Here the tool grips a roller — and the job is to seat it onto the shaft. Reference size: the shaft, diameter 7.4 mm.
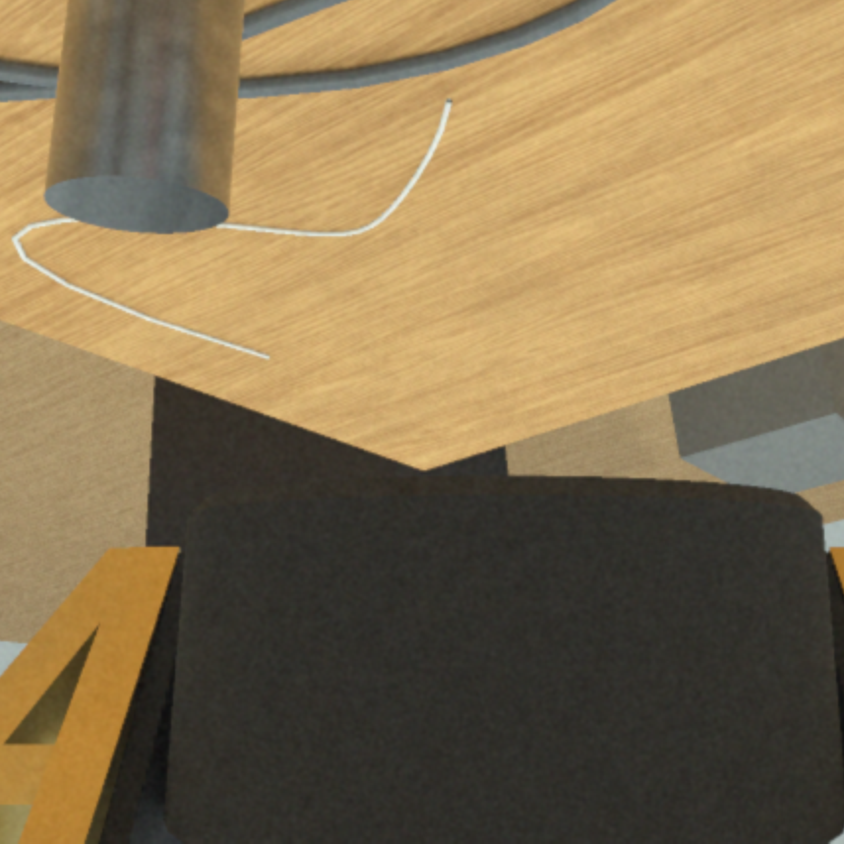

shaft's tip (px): (138, 207)
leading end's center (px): (504, 504)
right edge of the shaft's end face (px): (228, 211)
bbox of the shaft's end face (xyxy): [44, 176, 229, 233]
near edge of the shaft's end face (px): (122, 176)
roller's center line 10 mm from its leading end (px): (504, 713)
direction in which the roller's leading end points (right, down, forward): [0.00, -0.96, 0.29]
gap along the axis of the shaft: 11.1 mm
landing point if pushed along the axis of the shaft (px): (504, 295)
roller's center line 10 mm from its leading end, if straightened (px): (505, 713)

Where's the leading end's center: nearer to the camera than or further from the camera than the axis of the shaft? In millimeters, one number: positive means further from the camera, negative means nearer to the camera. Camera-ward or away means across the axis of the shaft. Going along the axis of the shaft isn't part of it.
12.6

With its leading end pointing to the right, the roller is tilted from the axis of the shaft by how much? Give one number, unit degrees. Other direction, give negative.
0

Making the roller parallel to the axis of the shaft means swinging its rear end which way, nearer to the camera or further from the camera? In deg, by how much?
0 degrees
